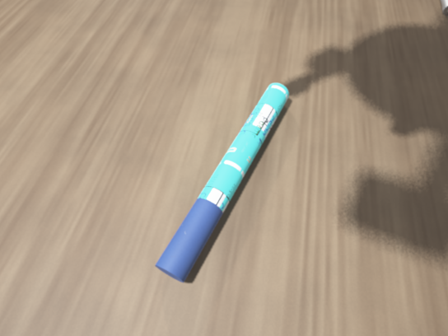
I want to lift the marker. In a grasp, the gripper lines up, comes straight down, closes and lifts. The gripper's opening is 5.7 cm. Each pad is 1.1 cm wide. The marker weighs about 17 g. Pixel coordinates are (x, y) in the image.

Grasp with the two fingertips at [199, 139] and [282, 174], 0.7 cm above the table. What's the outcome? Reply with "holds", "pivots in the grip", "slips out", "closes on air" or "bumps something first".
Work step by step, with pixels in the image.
Way in: clear.
The fingers overlap it by 0.9 cm from their tips.
Width at the pads: 1.5 cm
Once gripped, the pads press on it head-on.
Weight: about 17 g
Center of mass: [233, 166], 0.9 cm horizontally from the middle of where it's gripped
The pads can hold that.
Answer: holds
